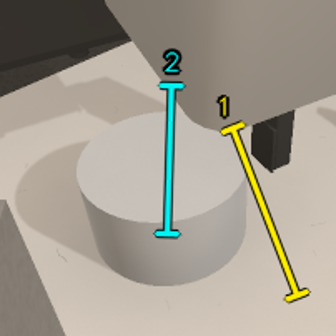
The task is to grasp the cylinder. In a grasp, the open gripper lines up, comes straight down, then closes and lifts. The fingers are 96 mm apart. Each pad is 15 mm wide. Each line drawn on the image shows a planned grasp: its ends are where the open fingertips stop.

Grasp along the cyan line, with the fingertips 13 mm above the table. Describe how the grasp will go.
A finger hits the cylinder on the way in.
